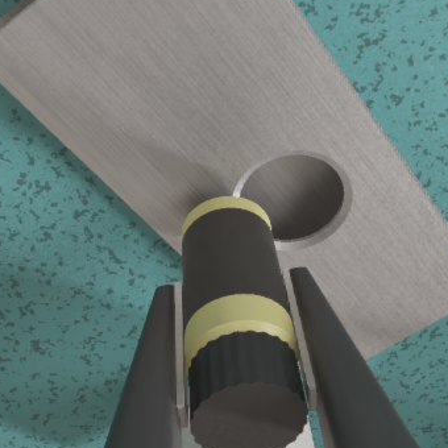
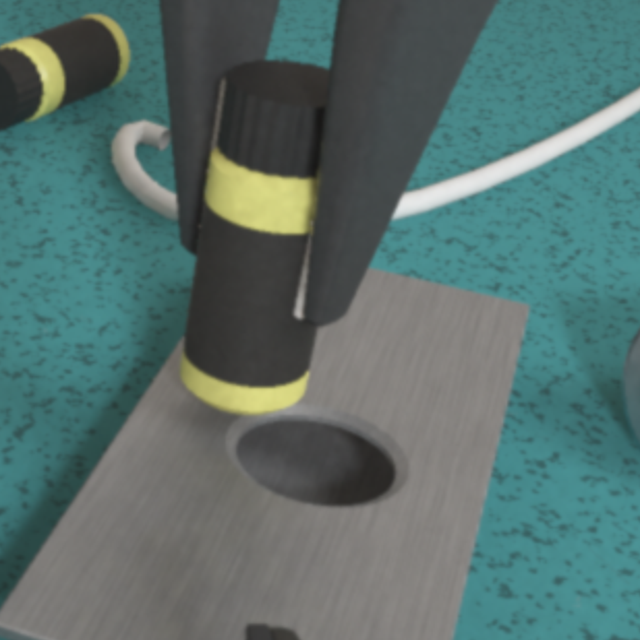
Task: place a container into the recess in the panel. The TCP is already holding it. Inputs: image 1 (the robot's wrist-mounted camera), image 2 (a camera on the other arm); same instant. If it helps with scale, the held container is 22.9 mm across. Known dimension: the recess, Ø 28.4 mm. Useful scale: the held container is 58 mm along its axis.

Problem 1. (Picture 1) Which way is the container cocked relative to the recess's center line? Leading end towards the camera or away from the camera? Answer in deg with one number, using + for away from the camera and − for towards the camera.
0
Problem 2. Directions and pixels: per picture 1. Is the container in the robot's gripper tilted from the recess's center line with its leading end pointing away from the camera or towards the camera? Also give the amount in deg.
0°
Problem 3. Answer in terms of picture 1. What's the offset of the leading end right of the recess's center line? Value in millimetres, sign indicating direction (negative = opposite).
-18.4
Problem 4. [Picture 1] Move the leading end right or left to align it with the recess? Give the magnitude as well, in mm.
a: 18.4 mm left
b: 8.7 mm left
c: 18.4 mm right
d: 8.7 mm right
c
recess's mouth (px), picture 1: (292, 202)
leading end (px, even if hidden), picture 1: (225, 228)
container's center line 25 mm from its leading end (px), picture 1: (234, 296)
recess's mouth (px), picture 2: (316, 453)
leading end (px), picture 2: (240, 386)
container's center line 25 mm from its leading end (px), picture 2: (262, 264)
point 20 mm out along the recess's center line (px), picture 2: (337, 356)
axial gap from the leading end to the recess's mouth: 4.6 mm
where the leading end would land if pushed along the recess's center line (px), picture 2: (237, 408)
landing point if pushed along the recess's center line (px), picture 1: (224, 217)
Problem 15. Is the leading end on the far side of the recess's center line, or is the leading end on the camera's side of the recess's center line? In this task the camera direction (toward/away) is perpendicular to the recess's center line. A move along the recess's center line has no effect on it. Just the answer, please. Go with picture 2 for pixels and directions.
far side
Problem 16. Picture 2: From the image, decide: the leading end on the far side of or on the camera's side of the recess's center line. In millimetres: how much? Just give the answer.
10.0 mm to the far side
